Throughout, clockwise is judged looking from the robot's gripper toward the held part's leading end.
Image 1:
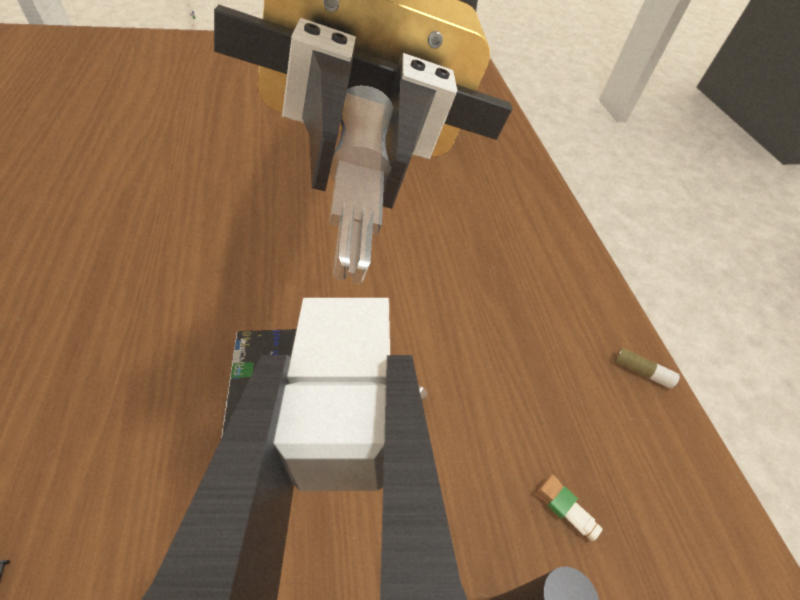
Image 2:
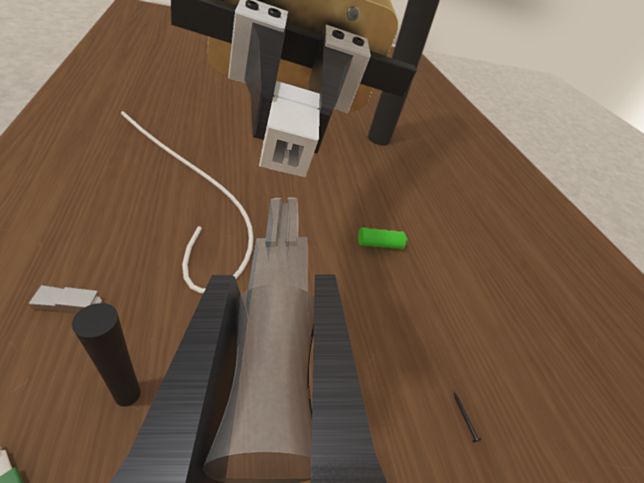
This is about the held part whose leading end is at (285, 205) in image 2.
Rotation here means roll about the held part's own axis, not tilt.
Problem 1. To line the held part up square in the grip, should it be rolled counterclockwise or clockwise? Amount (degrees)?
0°
